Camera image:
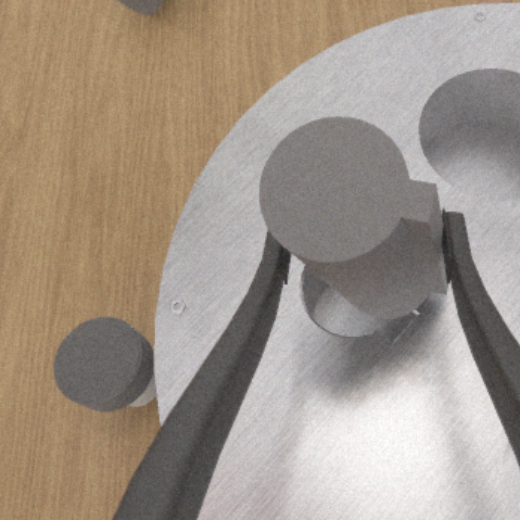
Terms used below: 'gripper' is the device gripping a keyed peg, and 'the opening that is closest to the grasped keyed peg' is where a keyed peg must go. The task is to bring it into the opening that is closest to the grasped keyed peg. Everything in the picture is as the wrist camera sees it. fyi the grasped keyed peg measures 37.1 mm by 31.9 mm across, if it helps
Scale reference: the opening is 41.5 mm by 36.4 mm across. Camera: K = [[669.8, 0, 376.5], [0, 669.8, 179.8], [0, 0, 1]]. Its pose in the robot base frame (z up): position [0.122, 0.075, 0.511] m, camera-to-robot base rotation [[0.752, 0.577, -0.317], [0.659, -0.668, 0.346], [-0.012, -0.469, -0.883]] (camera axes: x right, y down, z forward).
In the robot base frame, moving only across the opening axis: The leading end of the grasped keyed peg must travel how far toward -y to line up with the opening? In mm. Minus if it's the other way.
8.3
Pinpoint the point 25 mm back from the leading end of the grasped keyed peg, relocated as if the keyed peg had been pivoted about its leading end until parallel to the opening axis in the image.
(387, 242)
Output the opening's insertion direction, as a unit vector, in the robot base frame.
[0.00, 0.00, -1.00]
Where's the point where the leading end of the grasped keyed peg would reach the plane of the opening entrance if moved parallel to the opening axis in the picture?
(387, 282)
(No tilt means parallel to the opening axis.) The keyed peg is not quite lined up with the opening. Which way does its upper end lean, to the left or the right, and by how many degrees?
To the left, 8°
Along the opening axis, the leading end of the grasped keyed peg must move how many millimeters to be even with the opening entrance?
11.7 mm
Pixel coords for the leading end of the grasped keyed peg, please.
(387, 271)
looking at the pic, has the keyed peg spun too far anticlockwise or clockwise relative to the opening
anticlockwise
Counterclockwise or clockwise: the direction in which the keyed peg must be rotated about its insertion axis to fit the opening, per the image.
clockwise
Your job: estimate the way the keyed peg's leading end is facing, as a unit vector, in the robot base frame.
[-0.01, 0.20, -0.98]
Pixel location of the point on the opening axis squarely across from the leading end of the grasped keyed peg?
(352, 273)
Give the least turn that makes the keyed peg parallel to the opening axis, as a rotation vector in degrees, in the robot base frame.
[-12, -1, 0]
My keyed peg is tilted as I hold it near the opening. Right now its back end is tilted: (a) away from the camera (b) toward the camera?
b
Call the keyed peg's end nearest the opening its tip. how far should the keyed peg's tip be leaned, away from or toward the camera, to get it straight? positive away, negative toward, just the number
-9°
